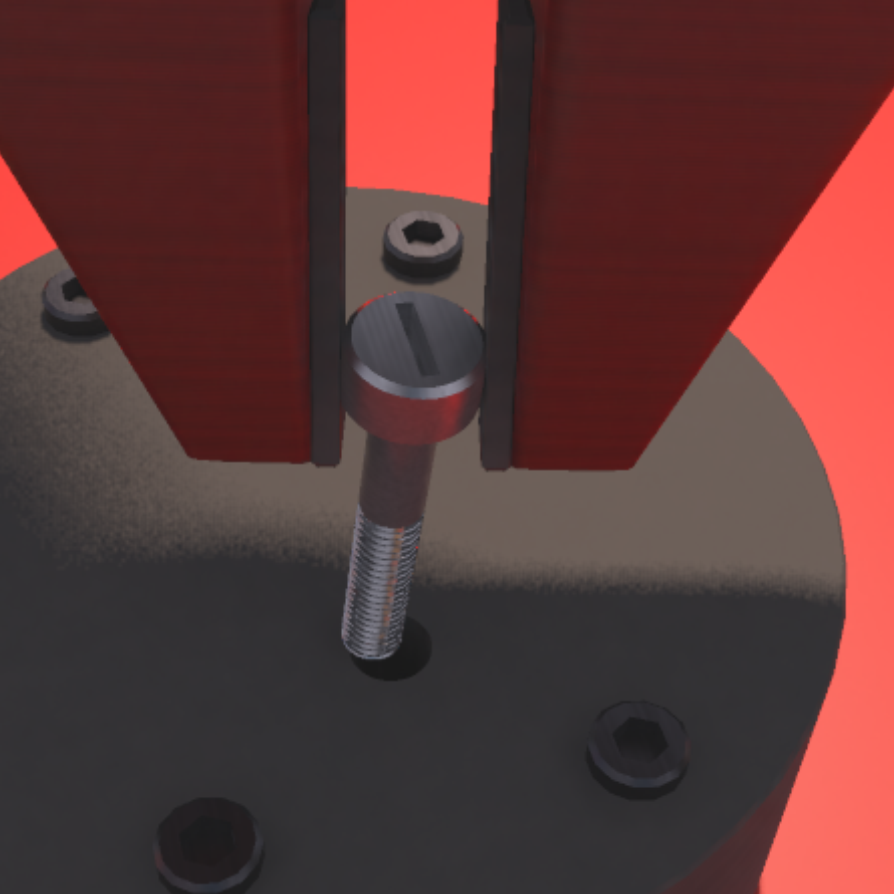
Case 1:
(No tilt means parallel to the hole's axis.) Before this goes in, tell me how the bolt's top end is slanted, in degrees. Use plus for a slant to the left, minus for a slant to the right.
-5.0°
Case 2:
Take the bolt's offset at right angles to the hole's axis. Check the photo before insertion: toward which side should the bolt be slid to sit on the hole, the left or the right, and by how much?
The right, 1 mm
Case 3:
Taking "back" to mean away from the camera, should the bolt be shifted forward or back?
forward
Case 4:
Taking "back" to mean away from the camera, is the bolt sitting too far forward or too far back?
too far back
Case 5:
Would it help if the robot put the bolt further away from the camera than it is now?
No
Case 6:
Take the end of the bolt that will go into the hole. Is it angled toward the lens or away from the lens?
Away from the lens
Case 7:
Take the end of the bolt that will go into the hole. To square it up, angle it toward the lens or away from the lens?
Toward the lens
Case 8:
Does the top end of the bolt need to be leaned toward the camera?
No
